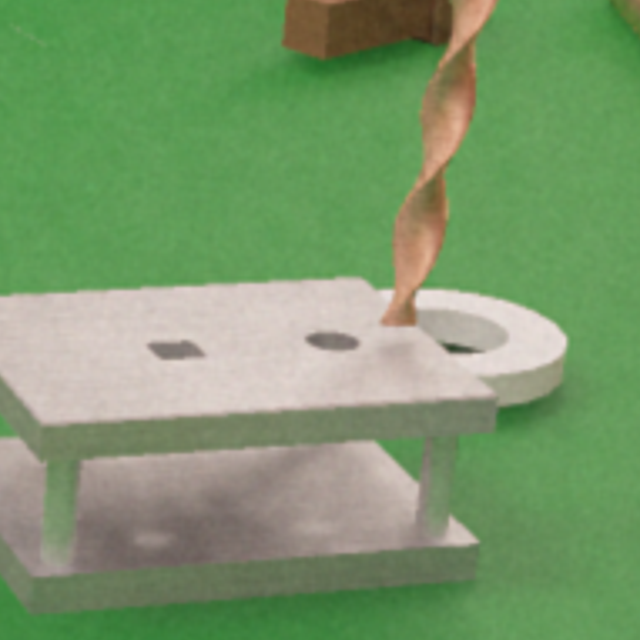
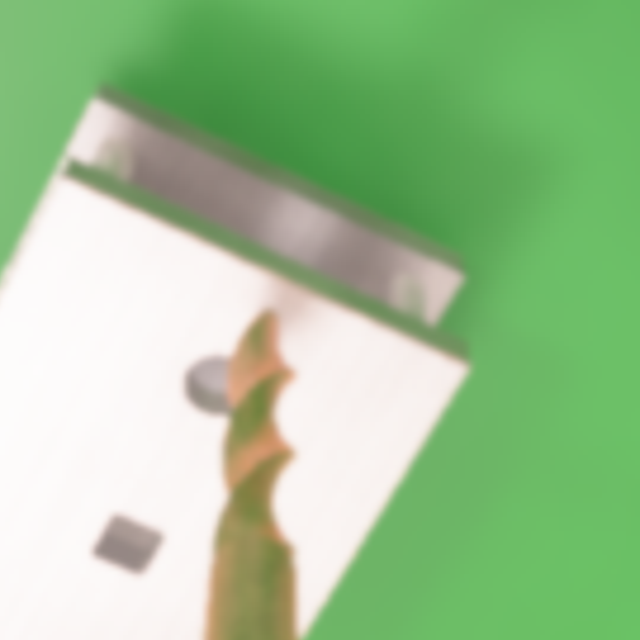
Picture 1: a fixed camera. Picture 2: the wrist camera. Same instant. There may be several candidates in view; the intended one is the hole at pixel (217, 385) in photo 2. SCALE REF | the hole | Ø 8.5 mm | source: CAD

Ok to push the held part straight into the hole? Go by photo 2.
Not yet. Tilt the held part's rear end 7° farther from the camera, pivoting on its leading end. Move the held part 4.4 mm left and 8.6 mm farther from the camera. Then guide it straight in.
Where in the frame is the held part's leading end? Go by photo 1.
(398, 323)
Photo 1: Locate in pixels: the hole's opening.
(332, 341)
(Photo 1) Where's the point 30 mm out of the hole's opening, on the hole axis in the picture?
(353, 145)
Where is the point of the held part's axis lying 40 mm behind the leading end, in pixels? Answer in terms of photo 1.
(458, 59)
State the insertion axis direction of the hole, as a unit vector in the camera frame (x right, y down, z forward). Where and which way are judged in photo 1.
[-0.05, 0.88, 0.48]
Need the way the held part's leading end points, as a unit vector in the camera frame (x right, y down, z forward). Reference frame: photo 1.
[-0.17, 0.89, 0.43]
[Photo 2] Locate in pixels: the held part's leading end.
(264, 338)
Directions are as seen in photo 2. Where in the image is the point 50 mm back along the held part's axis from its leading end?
(253, 561)
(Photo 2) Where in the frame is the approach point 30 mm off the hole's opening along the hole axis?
(189, 538)
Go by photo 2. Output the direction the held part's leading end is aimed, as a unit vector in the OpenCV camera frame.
[-0.07, -0.27, 0.96]
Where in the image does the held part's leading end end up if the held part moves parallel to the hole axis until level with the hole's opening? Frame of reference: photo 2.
(266, 326)
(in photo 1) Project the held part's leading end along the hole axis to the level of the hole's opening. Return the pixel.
(396, 341)
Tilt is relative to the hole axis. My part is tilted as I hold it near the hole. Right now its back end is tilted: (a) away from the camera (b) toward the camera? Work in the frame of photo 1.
a
